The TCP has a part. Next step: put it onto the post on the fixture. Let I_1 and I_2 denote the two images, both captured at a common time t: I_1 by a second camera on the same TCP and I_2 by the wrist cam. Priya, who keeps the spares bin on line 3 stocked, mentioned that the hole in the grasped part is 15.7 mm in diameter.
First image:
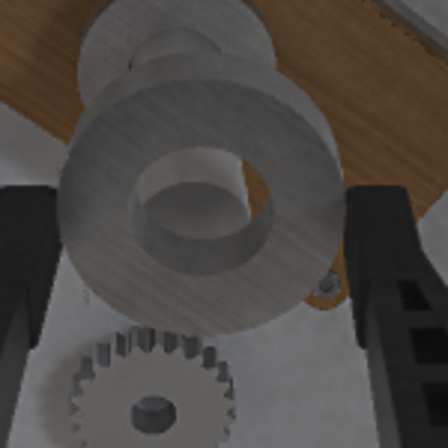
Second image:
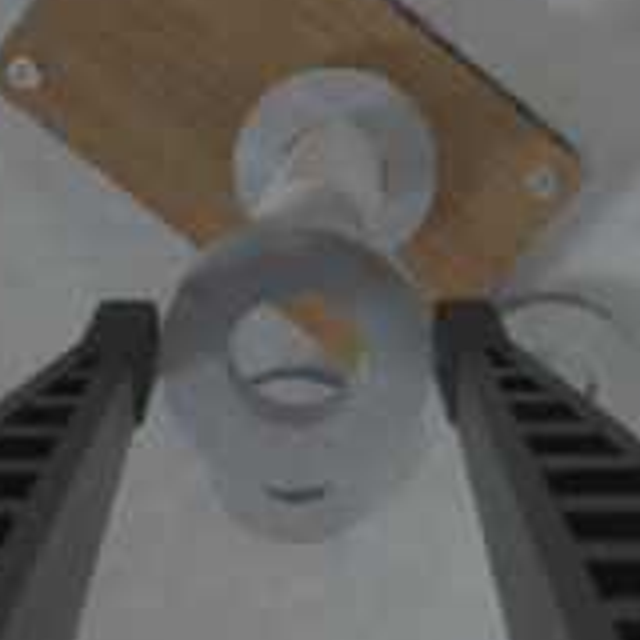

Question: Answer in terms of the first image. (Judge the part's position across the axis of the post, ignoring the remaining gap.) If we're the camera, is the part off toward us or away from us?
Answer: toward us

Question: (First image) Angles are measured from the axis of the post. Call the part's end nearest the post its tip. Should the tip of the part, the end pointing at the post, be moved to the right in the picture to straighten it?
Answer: No

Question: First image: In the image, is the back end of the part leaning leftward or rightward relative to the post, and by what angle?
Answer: Leftward, 4°

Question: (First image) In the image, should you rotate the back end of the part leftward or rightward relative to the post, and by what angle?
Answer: Rightward, 4°

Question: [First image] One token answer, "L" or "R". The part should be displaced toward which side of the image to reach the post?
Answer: L

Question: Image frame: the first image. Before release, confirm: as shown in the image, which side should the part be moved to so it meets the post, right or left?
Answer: Left
